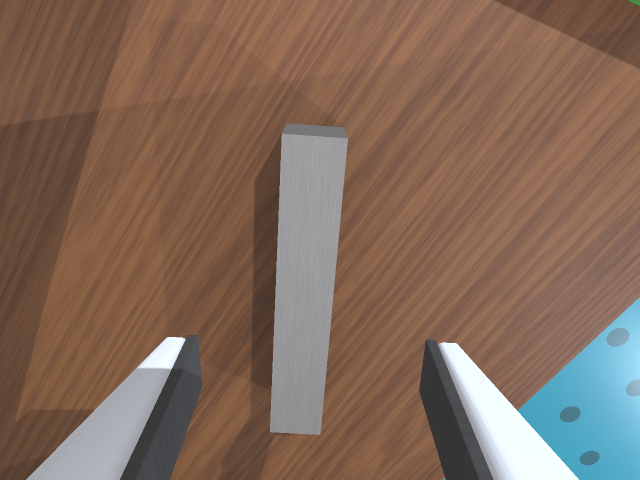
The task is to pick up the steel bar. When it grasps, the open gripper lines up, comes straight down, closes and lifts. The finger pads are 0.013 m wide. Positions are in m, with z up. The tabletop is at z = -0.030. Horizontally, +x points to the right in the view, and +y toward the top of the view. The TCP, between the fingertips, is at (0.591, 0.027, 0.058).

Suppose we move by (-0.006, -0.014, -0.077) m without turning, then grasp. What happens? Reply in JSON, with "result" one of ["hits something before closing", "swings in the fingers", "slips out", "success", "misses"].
{"result": "success"}

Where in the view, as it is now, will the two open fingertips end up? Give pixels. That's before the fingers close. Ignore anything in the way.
(237, 266) and (361, 269)
